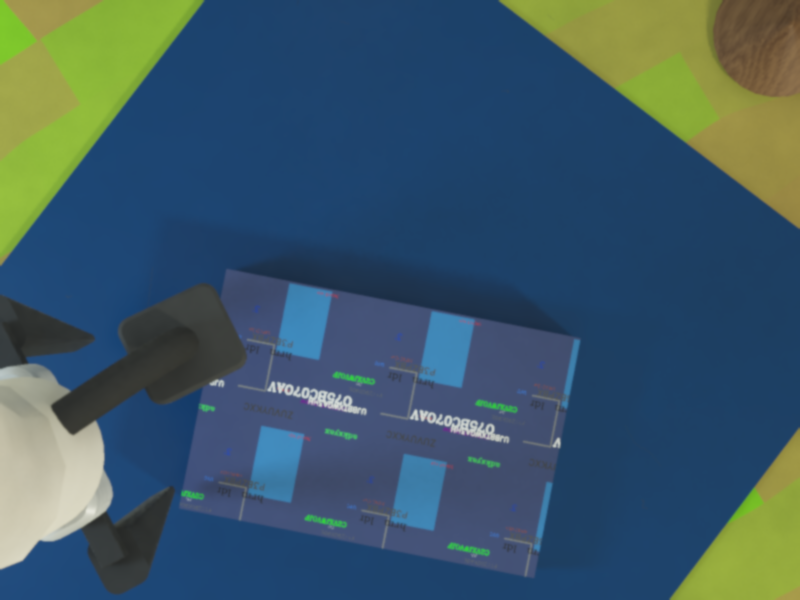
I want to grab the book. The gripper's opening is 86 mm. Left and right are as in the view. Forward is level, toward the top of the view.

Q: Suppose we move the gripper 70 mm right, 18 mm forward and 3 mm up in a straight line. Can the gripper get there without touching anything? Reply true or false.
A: true
